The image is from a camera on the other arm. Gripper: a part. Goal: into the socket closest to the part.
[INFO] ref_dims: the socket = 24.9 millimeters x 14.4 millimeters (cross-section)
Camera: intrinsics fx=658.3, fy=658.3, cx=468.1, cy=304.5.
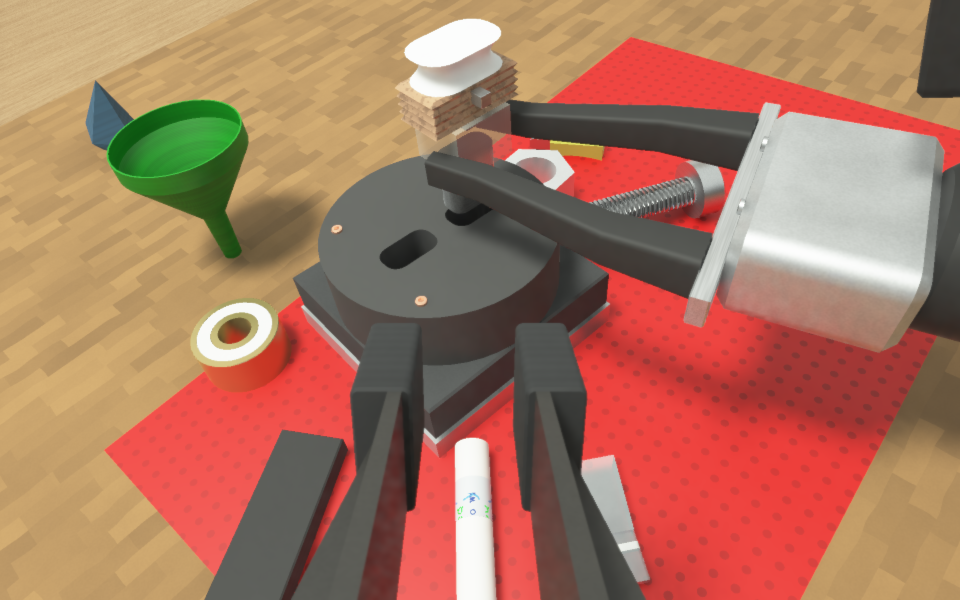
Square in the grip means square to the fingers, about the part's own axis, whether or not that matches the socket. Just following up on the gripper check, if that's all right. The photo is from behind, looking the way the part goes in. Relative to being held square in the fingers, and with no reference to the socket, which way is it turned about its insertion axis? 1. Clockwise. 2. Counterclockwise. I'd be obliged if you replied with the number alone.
1

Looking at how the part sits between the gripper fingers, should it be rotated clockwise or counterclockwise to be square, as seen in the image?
Counterclockwise

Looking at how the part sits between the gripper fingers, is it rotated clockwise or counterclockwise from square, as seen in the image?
Clockwise
